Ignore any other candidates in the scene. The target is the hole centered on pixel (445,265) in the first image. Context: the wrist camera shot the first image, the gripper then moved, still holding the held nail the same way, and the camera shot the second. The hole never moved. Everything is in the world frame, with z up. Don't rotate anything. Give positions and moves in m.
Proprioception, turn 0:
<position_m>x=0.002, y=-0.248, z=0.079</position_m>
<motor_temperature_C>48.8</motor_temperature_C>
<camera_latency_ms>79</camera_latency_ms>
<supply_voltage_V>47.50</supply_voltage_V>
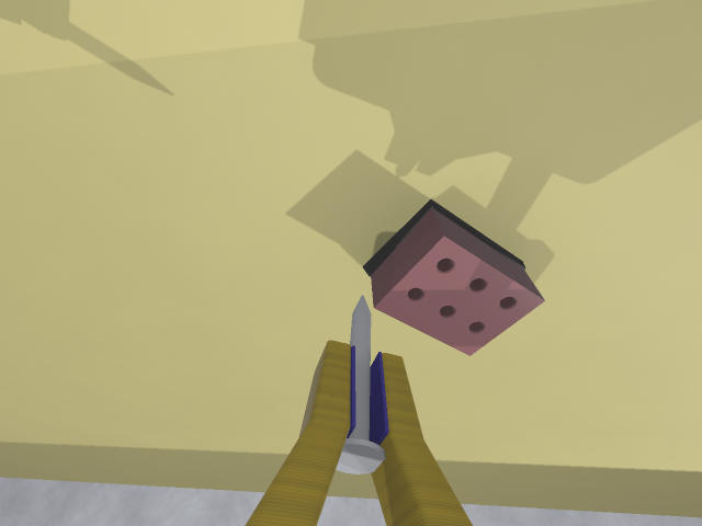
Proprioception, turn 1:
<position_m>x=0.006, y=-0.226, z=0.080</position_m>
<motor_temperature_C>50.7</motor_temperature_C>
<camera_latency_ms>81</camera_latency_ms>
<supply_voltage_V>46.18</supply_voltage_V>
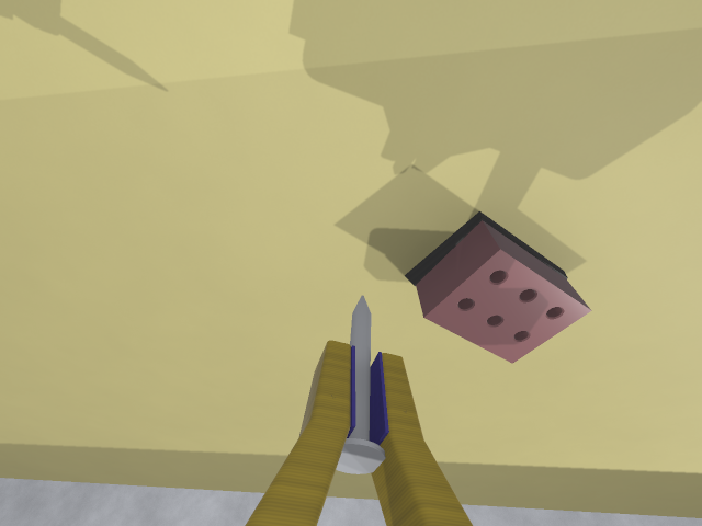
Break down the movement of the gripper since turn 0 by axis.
x=0.004, y=0.022, z=0.001
